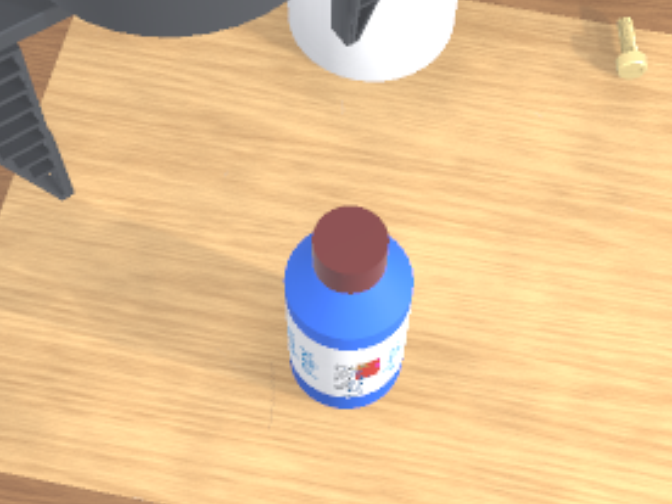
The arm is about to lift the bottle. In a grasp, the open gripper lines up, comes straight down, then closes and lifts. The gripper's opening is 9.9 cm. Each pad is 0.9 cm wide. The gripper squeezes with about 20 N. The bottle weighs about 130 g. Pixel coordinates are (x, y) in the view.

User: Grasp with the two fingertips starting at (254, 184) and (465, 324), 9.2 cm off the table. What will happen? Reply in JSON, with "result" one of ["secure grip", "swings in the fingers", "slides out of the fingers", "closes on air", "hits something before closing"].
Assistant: {"result": "secure grip"}
